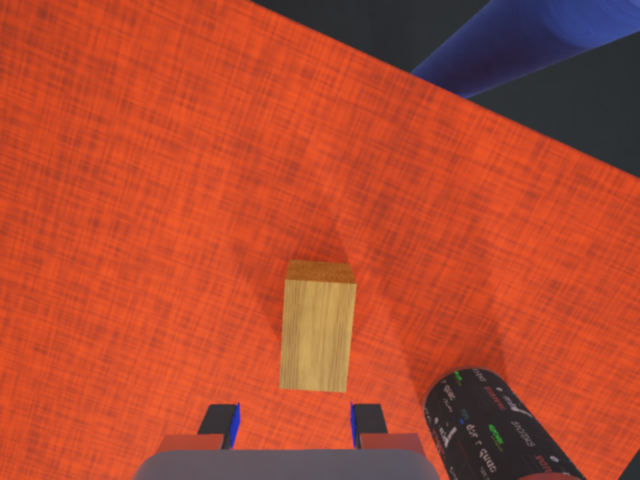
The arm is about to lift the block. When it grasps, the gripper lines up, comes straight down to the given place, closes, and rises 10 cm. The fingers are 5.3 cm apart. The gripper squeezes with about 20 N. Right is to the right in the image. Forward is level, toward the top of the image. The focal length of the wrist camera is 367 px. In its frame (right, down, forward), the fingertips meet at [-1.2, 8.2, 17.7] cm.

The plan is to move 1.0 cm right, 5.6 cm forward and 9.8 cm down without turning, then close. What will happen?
The fingers miss it, and close on air.

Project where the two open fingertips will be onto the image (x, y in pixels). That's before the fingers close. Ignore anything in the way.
[277, 248] and [352, 248]

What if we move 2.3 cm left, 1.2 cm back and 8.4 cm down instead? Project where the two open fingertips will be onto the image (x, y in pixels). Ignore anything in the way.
[232, 346] and [306, 346]

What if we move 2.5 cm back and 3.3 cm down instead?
[253, 411] and [344, 411]

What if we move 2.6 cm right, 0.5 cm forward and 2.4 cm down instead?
[297, 372] and [394, 372]

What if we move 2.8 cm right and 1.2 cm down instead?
[300, 395] and [403, 394]

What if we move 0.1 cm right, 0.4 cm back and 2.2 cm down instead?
[250, 391] and [348, 390]
